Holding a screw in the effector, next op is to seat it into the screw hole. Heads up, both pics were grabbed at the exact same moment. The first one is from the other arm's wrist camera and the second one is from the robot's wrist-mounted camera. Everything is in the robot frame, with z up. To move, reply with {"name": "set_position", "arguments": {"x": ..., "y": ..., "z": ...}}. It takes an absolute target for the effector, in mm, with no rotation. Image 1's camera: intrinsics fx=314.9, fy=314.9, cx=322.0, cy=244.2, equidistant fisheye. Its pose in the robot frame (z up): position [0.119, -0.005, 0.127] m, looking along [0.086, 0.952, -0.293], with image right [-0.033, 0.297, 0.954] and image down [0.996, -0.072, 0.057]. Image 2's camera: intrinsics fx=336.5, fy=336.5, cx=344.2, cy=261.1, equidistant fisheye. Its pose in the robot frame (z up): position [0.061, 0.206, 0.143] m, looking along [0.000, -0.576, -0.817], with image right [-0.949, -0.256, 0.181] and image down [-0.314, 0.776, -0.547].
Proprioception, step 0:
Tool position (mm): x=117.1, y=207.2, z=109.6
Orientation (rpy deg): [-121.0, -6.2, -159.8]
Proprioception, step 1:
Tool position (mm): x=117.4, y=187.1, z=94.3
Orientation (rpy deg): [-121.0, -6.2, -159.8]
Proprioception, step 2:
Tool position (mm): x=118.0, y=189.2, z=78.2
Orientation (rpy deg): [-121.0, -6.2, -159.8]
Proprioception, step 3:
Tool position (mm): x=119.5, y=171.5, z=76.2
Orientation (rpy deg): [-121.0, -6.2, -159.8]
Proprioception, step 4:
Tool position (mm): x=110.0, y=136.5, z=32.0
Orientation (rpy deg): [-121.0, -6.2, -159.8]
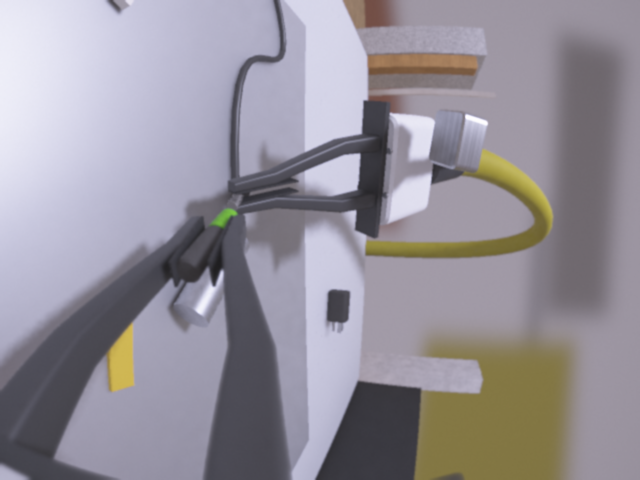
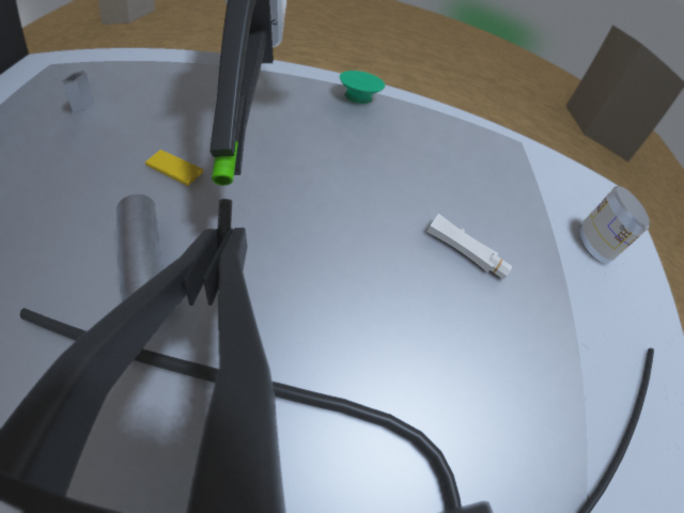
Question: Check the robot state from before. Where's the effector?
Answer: x=110.0, y=136.5, z=32.0
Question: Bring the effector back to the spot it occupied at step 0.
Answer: {"name": "set_position", "arguments": {"x": 117.1, "y": 207.2, "z": 109.6}}
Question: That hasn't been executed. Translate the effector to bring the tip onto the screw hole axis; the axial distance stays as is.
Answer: {"name": "set_position", "arguments": {"x": 112.0, "y": 137.6, "z": 33.0}}
